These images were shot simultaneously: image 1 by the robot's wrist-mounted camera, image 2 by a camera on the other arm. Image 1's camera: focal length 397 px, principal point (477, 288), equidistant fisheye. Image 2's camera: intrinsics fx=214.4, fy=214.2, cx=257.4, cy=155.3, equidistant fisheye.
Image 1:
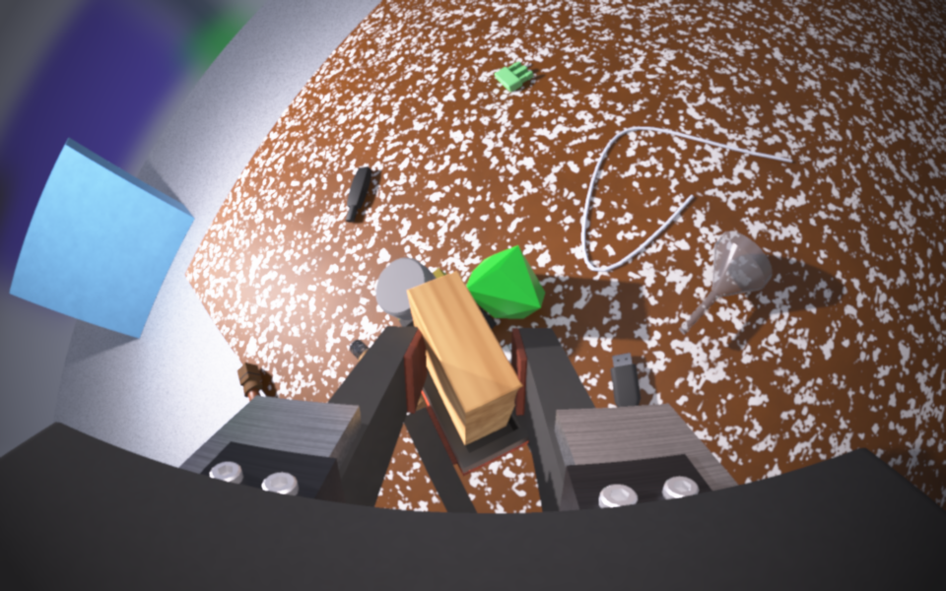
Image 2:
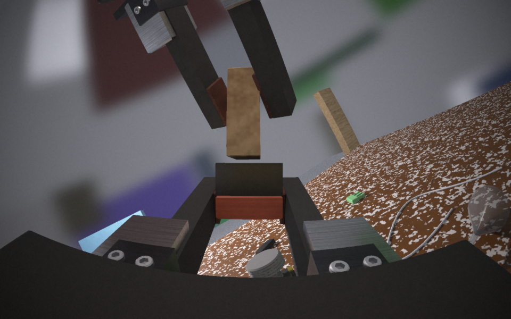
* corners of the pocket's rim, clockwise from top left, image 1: (418, 352), (466, 332), (520, 427), (469, 453)
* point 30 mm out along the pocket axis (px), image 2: (251, 111)
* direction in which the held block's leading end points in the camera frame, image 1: [-0.03, 0.54, 0.84]
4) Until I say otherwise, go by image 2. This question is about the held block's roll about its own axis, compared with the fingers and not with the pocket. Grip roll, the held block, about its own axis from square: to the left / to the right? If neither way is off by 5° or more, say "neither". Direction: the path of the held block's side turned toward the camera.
right
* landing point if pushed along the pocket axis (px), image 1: (461, 392)
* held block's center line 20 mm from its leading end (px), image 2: (245, 122)
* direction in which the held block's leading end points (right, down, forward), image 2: [0.01, 1.00, -0.06]
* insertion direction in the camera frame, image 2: [0.00, 1.00, -0.07]
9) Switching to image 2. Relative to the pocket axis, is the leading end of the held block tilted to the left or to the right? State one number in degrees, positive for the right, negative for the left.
+1
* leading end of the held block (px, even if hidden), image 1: (461, 389)
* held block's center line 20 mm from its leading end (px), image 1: (461, 369)
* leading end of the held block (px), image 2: (246, 158)
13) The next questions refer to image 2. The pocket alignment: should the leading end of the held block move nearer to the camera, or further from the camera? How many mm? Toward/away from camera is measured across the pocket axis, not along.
0.1 mm nearer
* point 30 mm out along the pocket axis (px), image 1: (469, 357)
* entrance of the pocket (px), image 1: (467, 389)
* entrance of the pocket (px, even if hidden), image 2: (250, 164)
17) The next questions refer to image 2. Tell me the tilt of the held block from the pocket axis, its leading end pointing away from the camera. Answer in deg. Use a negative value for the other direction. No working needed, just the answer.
0
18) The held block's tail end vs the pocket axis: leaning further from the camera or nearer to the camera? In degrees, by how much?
0°
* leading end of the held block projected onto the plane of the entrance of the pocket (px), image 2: (246, 164)
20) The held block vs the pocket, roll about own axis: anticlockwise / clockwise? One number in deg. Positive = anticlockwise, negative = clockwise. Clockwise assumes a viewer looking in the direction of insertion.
-1
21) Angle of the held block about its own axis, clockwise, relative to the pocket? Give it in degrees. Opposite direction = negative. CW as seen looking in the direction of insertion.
+1
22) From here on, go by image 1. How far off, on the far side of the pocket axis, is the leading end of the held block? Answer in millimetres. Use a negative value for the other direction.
-1.2
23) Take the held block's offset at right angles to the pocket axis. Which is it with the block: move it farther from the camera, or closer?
Move it farther from the camera, 1.2 mm.
